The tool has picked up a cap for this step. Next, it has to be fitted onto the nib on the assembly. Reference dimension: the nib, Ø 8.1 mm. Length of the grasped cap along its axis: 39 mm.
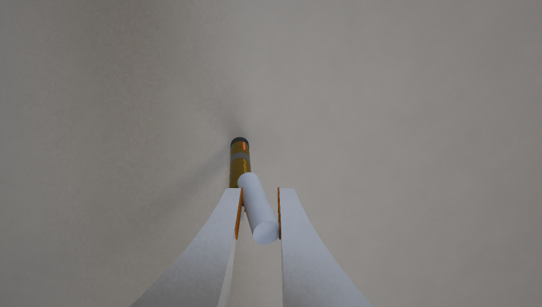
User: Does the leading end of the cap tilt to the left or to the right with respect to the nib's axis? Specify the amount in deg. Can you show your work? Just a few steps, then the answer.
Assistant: Leading end at (248, 181)
30 mm back along its center line: (261, 217)
If it were straight, that would be at (250, 222)
The difference has a component of 10.9 px to the right
At about 2.48 px/mm, that's 10.9 / 2.48 = 4.4 mm
Its tail end leans asin(4.4 / 30) = 8° that way, so its leading end points to the left
=> Left, 8°

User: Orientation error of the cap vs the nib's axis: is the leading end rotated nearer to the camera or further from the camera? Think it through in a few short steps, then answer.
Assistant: Leading end at (248, 181)
30 mm back along its center line: (261, 217)
If it were straight, that would be at (250, 222)
The difference has a component of 3.0 px nearer to the camera
At about 1.93 px/mm, that's 3.0 / 1.93 = 1.6 mm
Its tail end leans asin(1.6 / 30) = 3° that way, so its leading end points further from the camera
=> Further

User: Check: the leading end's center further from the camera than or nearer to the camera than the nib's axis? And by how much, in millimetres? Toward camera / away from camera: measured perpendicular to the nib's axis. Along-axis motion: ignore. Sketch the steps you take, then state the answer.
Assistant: Leading end at (248, 181), nib at (241, 219)
Gap along the axis ≈ 10.6 mm
Pushed straight on, it lands at (247, 170)
Its miss has a component of 48.1 px nearer to the camera
Scale that way ≈ 1.48 px/mm
Offset = 48.1 / 1.48 = 32.5 mm
=> Nearer, 32.5 mm
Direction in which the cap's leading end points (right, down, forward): [-0.25, -0.40, 0.88]
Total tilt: 9°
